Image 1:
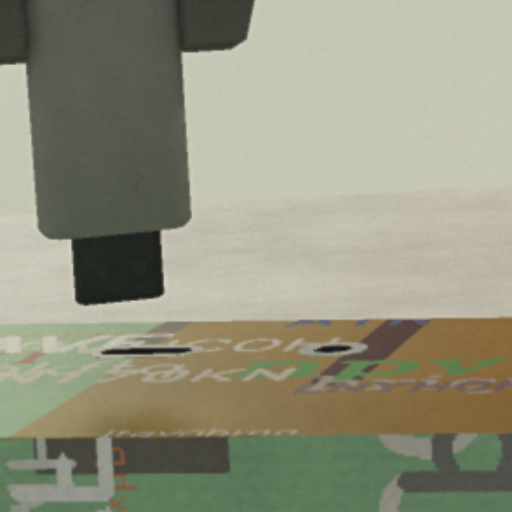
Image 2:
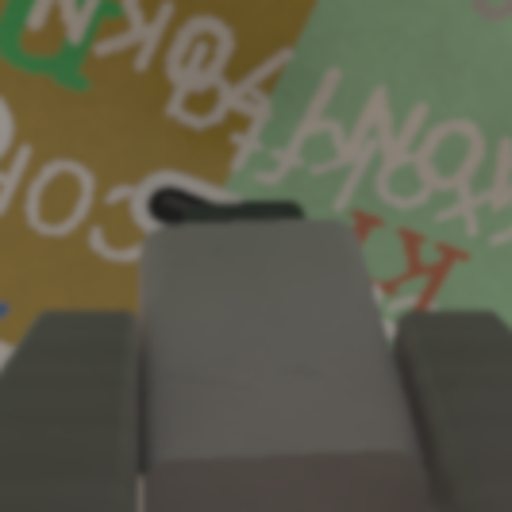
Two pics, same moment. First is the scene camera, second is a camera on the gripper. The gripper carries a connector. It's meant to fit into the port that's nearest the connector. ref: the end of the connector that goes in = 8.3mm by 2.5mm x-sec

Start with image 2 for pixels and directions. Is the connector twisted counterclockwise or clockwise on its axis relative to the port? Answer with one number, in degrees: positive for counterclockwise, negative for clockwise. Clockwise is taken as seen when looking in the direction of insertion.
26

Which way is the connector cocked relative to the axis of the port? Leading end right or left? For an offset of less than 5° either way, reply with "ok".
ok

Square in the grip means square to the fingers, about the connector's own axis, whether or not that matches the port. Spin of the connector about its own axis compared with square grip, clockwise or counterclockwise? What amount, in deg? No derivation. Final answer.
2° counterclockwise

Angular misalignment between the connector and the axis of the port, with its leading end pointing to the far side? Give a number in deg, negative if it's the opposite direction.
7

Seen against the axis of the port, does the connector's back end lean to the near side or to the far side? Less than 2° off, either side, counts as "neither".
near side

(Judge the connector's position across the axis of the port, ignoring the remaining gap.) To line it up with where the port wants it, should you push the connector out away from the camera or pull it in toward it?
Push out

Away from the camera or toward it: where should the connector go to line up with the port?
Away from it
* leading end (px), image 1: (120, 299)
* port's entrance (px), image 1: (146, 351)
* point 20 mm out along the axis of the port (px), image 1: (134, 146)
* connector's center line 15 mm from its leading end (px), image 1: (110, 145)
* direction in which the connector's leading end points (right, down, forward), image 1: [0.00, 0.97, 0.24]
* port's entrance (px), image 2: (206, 219)
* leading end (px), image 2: (243, 217)
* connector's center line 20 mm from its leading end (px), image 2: (261, 340)
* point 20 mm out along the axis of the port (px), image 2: (212, 370)
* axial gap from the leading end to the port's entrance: 5.9 mm
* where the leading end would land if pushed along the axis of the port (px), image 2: (240, 177)
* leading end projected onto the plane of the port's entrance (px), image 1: (124, 360)

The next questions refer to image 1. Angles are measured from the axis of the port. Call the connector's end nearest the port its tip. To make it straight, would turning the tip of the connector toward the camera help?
Yes

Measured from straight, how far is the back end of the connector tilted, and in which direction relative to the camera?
7°, toward the camera
